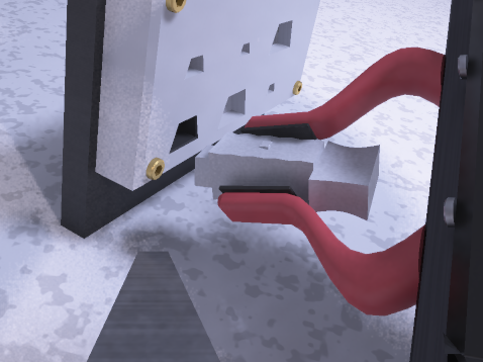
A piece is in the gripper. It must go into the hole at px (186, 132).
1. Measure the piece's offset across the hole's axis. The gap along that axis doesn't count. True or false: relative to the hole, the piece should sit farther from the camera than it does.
True
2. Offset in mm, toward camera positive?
4.9 mm
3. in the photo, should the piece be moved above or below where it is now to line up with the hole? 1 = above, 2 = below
1
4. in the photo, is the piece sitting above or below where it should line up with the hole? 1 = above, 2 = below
2
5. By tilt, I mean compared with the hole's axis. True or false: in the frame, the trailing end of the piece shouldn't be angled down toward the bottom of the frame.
False
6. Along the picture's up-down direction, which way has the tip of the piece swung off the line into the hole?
Downward
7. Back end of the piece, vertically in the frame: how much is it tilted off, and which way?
16.8°, up
